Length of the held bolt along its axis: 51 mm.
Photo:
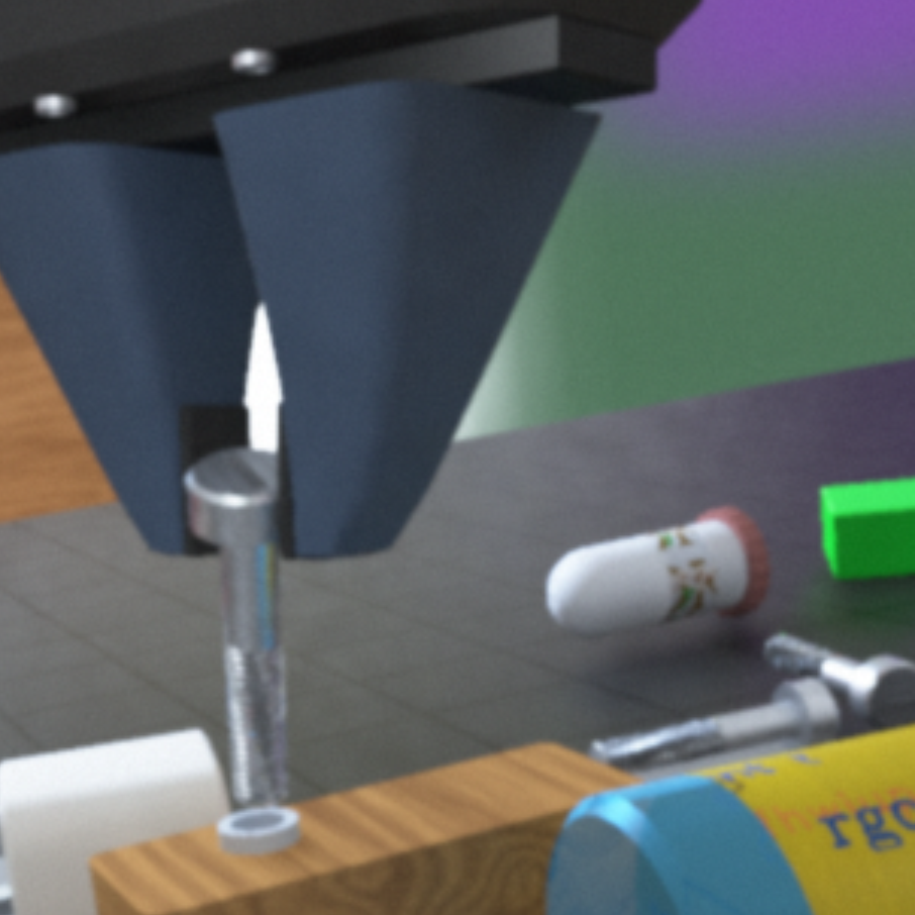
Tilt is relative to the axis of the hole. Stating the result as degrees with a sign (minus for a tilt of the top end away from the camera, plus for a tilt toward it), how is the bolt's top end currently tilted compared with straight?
+20°
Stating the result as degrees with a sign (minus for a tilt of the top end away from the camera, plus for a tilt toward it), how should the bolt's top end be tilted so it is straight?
-20°
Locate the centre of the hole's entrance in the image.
(257, 821)
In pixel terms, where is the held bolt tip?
(260, 792)
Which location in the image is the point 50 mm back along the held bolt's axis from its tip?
(245, 481)
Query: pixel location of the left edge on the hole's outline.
(229, 825)
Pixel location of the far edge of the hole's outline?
(256, 812)
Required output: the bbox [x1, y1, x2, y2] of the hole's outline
[229, 812, 285, 831]
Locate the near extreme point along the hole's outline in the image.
(258, 830)
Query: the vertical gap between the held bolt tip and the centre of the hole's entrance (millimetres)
5 mm
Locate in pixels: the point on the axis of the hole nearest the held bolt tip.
(252, 786)
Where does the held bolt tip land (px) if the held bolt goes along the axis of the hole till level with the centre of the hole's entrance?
(265, 827)
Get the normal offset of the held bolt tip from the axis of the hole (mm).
3 mm
